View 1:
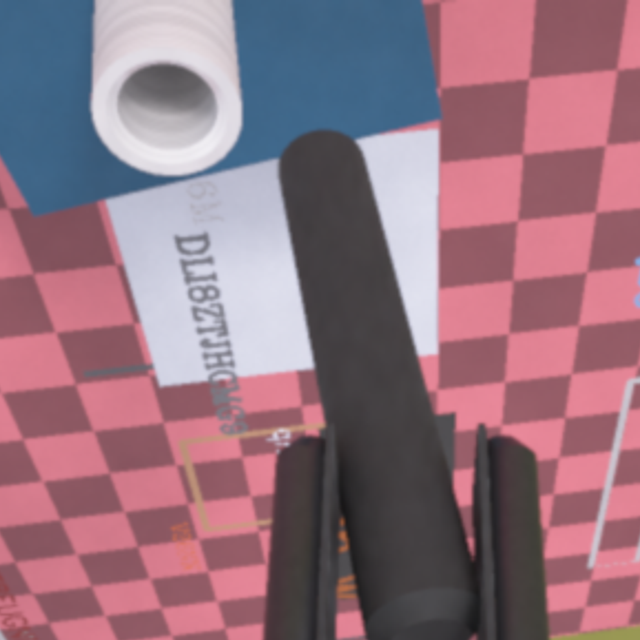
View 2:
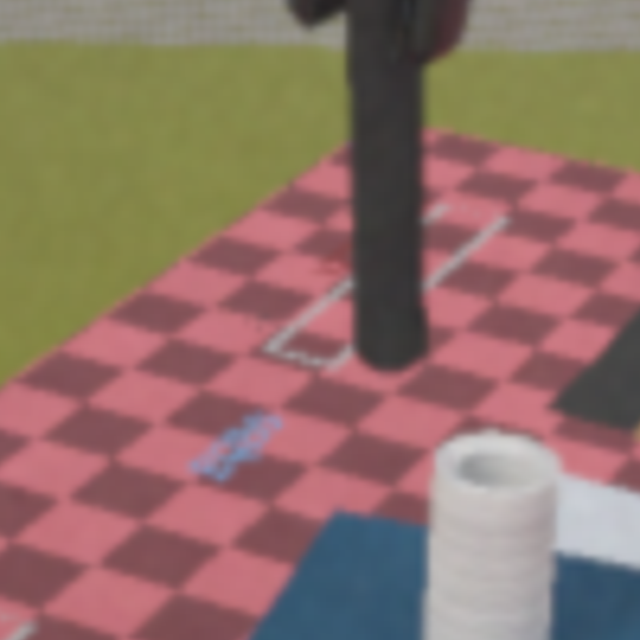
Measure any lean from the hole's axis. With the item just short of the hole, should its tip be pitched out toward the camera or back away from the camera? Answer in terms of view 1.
Out toward the camera
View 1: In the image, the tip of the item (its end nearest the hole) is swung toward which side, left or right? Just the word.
left
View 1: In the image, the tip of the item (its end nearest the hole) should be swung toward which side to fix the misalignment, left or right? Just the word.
right
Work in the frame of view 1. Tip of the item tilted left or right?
Left
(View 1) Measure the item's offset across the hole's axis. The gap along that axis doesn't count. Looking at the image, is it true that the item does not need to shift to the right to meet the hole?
Yes
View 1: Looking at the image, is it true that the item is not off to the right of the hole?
No
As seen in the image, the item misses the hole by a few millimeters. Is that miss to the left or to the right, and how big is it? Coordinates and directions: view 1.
To the right, 14.6 mm
